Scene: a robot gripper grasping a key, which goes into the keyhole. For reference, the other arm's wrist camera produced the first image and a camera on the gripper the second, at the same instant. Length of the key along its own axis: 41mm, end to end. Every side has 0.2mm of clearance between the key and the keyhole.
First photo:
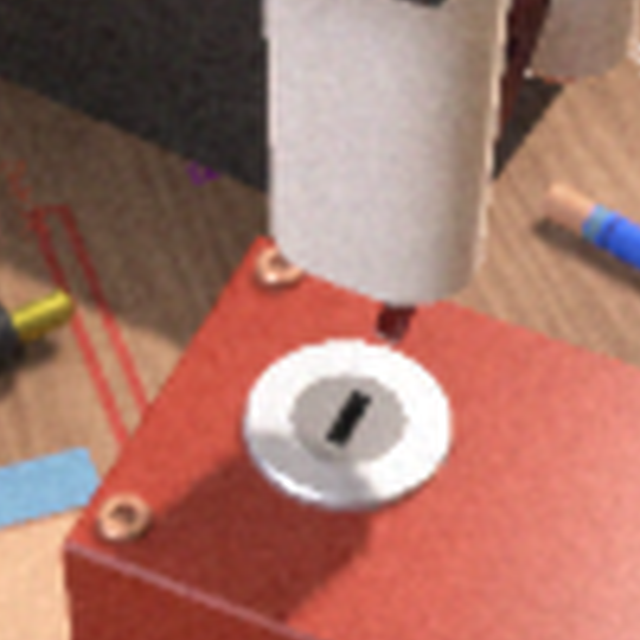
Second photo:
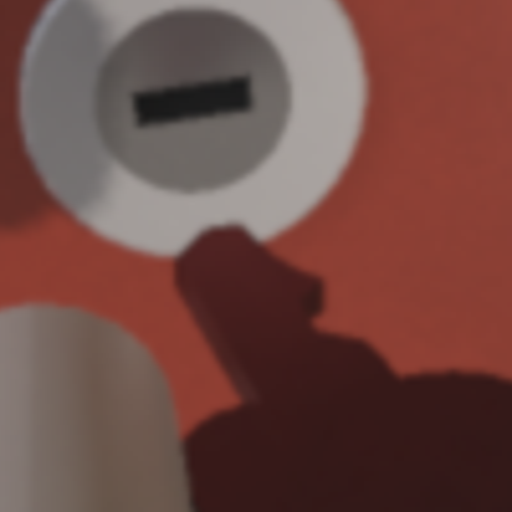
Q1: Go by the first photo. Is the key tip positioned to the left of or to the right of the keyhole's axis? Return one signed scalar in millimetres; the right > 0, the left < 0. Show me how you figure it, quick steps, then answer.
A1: Tip at (391, 336), keyhole at (348, 418)
Gap along the axis ≈ 16.0 mm
Pushed straight in, it lands at (380, 429)
Its miss has a component of 32.5 px to the right
Scale that way ≈ 8.49 px/mm
Offset = 32.5 / 8.49 = 3.8 mm
So: 3.8
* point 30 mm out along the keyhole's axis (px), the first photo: (366, 233)
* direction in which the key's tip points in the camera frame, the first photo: [-0.22, 0.63, 0.75]
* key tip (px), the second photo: (222, 240)
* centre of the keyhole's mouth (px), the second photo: (192, 101)
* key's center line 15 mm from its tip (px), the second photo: (302, 362)
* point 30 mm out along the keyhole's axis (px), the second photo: (236, 273)
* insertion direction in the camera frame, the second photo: [0.01, -0.35, 0.94]
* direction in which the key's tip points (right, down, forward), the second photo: [-0.20, -0.42, 0.88]
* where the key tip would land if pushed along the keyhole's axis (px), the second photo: (201, 153)
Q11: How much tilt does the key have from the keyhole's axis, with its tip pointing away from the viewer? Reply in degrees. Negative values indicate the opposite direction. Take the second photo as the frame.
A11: -8
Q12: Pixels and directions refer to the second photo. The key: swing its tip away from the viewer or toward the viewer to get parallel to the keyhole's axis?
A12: away
